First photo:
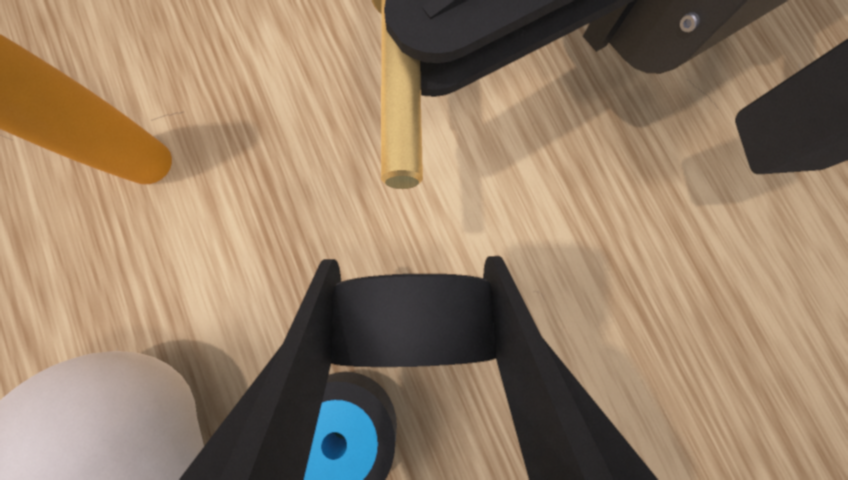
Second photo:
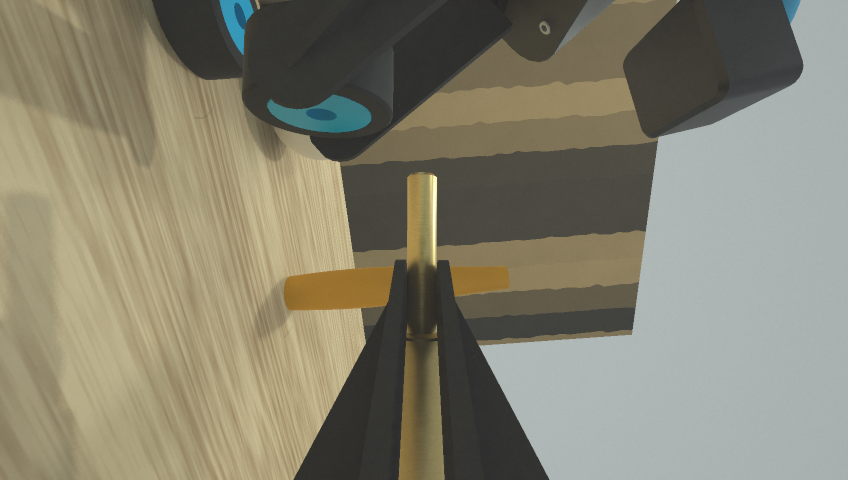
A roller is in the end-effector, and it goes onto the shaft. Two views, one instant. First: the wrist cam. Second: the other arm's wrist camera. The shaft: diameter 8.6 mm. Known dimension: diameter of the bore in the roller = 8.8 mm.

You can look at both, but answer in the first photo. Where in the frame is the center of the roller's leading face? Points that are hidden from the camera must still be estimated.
(412, 285)
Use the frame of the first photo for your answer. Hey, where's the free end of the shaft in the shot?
(402, 182)
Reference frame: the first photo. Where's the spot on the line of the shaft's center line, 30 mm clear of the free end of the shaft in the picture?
(403, 336)
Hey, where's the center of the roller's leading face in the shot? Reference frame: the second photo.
(321, 114)
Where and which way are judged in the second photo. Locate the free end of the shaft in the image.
(422, 175)
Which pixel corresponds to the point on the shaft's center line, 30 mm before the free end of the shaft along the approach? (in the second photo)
(422, 75)
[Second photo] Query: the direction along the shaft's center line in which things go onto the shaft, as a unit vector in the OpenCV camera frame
[0.00, 1.00, -0.06]
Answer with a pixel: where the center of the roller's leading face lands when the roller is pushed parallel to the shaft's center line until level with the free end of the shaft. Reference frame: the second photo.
(320, 173)
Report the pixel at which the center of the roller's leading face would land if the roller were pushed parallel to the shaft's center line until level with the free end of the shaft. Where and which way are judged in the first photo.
(411, 223)
